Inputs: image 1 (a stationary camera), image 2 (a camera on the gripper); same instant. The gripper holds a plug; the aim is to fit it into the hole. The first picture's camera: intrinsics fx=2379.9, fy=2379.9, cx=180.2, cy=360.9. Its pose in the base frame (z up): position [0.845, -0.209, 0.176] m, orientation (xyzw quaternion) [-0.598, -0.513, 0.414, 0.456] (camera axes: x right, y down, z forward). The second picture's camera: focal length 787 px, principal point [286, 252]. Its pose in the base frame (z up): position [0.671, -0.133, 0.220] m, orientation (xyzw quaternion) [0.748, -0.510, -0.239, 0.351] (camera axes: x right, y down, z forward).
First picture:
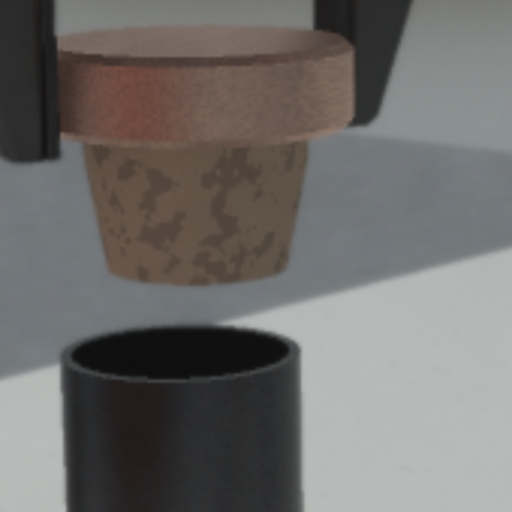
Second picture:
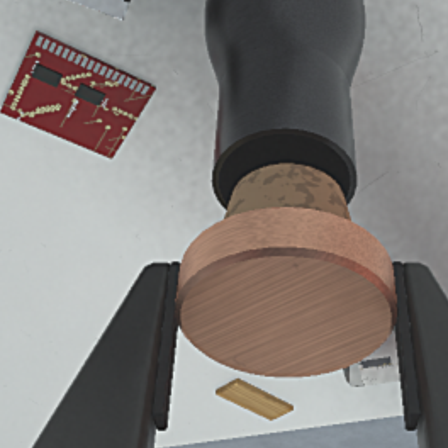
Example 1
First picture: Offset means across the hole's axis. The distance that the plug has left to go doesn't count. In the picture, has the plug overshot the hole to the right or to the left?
It has overshot to the right.

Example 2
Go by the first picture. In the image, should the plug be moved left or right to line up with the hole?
Left

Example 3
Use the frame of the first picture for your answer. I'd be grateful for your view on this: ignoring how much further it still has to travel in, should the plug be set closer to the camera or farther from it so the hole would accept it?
farther

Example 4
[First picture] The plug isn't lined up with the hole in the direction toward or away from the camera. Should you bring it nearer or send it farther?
Farther

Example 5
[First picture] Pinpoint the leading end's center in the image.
[197, 267]

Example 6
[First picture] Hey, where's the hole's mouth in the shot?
[180, 351]

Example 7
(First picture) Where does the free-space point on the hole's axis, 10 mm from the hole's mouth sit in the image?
[178, 271]

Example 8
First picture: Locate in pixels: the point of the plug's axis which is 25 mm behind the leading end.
[194, 55]

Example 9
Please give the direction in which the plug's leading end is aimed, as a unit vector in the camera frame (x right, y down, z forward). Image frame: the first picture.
[0.01, 0.97, 0.24]

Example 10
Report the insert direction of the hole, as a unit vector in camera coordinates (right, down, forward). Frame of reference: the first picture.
[0.03, 0.97, 0.24]

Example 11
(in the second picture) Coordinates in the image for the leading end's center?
[287, 205]

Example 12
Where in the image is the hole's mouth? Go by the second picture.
[284, 183]

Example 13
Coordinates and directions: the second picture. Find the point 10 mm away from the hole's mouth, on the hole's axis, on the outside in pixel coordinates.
[284, 220]

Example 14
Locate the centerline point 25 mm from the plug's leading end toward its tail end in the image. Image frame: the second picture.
[286, 314]

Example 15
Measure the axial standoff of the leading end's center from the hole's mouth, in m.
0.0116 m

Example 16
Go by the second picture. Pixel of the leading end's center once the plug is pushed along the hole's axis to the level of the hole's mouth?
[287, 161]

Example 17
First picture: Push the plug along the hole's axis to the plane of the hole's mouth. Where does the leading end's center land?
[199, 362]

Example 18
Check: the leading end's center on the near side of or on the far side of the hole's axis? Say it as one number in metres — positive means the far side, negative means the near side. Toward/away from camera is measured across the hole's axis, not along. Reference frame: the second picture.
-0.0060

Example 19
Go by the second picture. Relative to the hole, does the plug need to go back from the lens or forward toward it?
Back from the lens, 6.0 mm.

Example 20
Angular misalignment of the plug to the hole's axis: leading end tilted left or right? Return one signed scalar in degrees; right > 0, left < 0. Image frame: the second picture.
1
